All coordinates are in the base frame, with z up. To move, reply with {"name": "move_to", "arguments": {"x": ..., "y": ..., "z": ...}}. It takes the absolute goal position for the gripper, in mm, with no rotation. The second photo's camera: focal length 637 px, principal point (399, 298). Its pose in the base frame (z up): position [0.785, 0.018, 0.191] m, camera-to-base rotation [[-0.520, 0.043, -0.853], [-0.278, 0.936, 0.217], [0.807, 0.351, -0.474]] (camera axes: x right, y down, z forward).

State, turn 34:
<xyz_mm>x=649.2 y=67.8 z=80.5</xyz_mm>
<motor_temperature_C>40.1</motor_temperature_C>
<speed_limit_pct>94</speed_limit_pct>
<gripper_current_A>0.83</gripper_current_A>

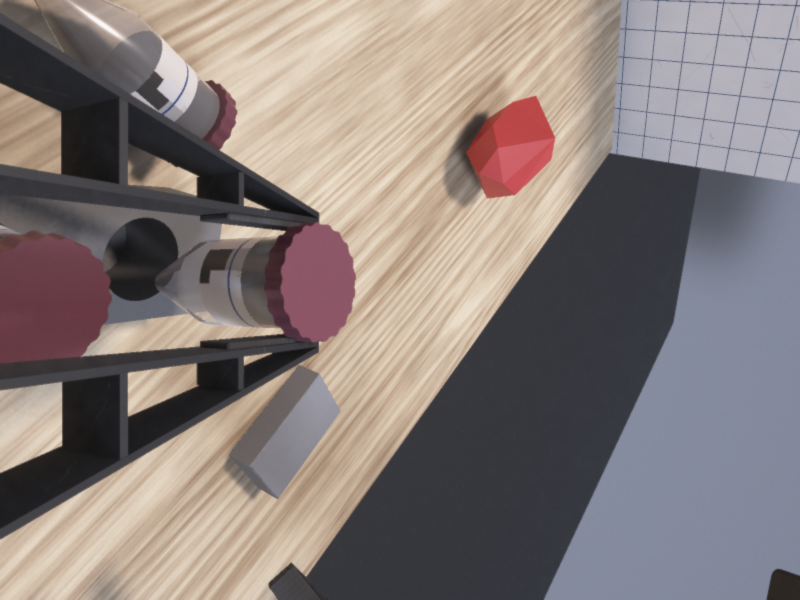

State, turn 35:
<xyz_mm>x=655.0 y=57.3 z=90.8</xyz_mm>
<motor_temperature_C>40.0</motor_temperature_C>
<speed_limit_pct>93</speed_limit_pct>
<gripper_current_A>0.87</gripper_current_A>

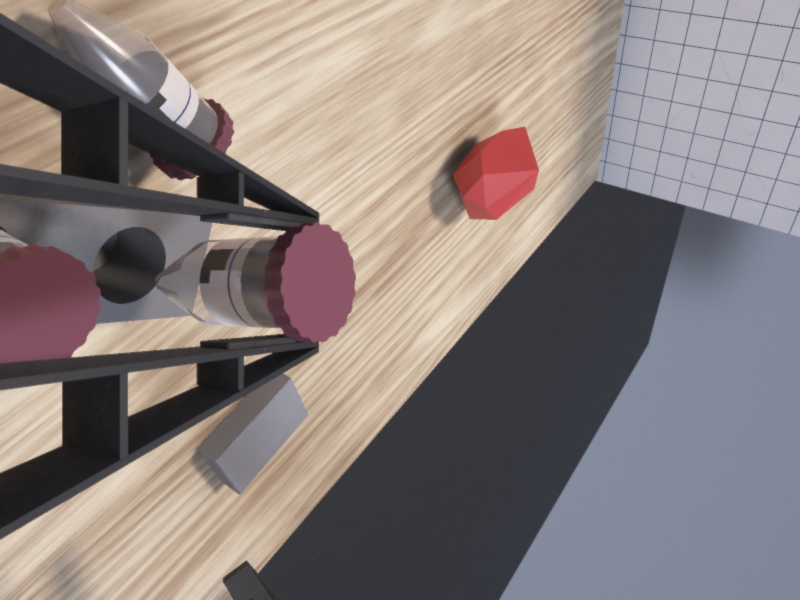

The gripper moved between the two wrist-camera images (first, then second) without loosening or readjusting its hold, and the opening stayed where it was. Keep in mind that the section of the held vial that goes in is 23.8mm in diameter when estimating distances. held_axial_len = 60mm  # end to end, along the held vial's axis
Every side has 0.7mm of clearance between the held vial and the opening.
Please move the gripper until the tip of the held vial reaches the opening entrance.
{"name": "move_to", "arguments": {"x": 655.6, "y": 57.4, "z": 75.7}}
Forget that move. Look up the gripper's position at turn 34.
x=649.2 y=67.8 z=80.5
